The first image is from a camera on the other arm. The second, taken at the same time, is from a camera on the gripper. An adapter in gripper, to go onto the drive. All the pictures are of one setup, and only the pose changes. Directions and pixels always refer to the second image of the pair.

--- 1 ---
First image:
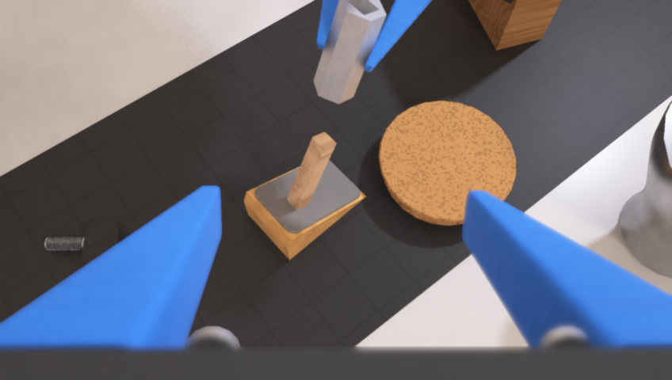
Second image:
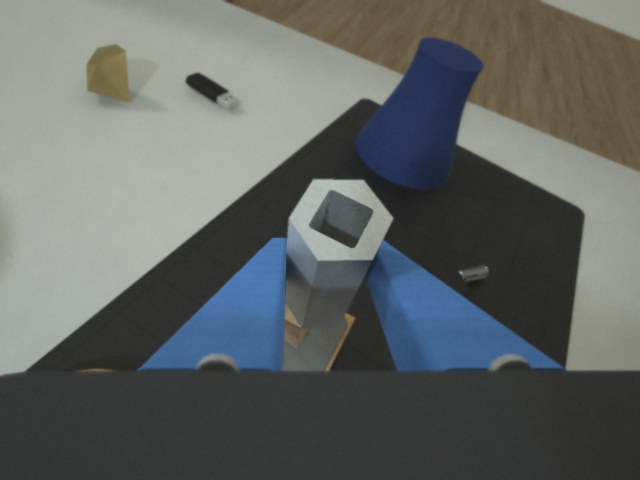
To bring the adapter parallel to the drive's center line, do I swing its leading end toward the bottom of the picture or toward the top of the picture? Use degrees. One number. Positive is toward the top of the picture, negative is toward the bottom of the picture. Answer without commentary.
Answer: 5
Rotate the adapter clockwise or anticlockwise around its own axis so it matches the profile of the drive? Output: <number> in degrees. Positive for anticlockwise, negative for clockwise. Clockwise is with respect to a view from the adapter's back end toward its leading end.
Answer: -1
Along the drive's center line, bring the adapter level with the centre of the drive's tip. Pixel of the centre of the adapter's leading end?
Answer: (313, 318)

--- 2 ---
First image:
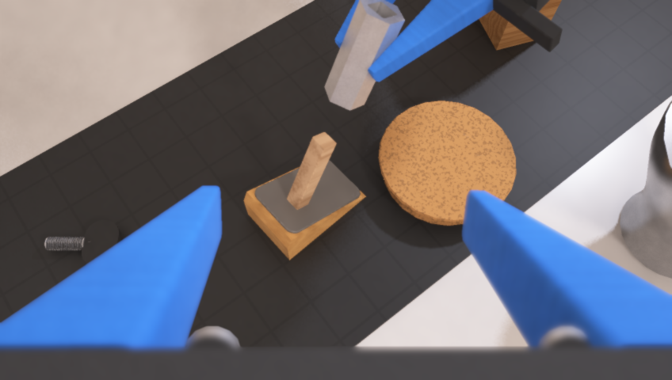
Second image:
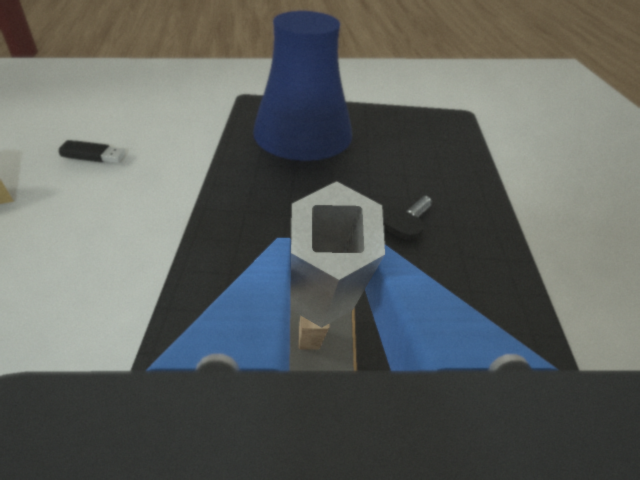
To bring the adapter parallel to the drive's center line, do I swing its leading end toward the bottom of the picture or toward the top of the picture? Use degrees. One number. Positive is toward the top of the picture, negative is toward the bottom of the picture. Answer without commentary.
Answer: 0
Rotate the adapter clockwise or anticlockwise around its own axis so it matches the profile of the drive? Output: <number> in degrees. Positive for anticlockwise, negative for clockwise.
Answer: 0
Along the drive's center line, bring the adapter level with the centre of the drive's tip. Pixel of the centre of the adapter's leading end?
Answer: (315, 314)

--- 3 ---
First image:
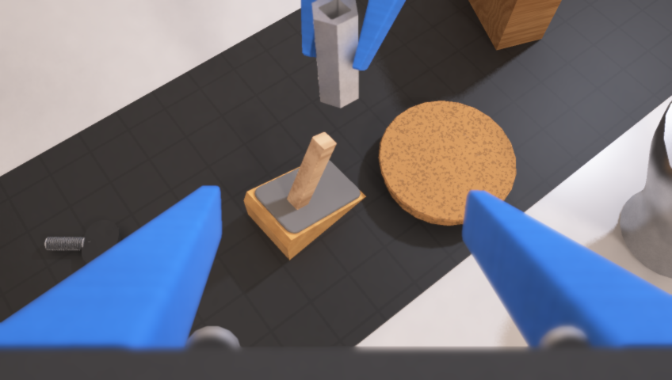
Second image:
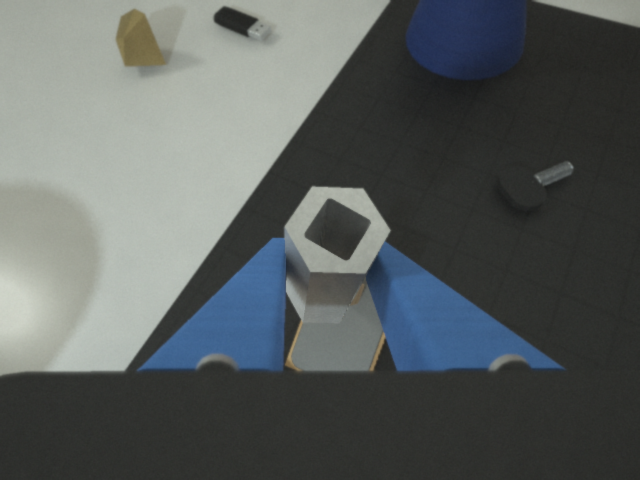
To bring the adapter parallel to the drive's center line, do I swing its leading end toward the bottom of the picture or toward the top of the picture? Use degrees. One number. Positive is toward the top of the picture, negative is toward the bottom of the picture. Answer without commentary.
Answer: 16
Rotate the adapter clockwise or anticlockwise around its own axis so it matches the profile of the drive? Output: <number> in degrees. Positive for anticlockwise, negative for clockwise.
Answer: 9
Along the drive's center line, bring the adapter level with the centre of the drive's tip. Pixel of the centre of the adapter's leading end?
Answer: (339, 291)

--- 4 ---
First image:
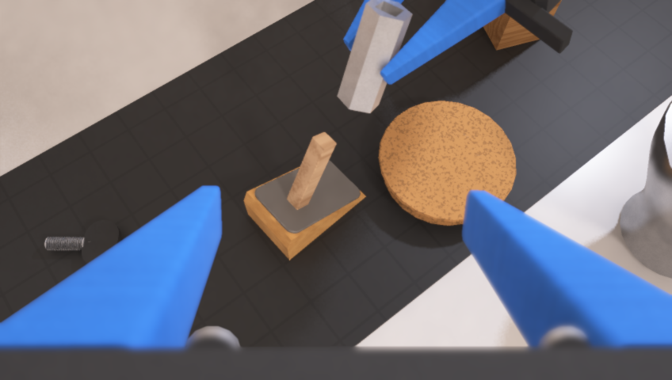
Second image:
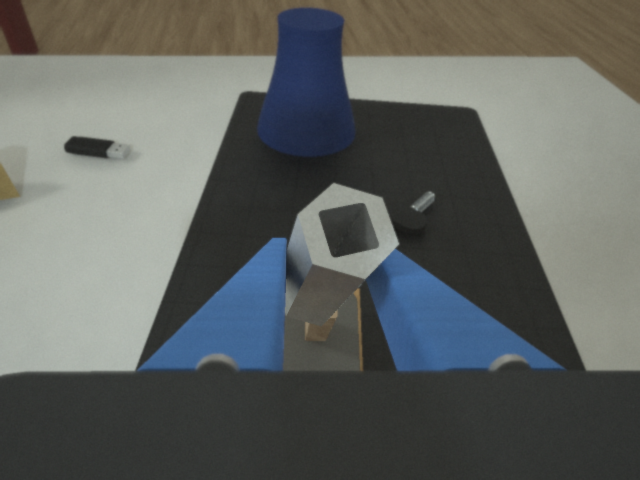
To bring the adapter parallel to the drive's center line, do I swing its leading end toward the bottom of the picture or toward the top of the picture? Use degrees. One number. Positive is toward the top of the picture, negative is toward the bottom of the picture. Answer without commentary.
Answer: 0
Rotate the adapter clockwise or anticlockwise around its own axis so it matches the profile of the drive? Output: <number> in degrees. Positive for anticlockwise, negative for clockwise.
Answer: -16
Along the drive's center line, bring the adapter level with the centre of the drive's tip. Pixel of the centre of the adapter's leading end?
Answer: (307, 314)
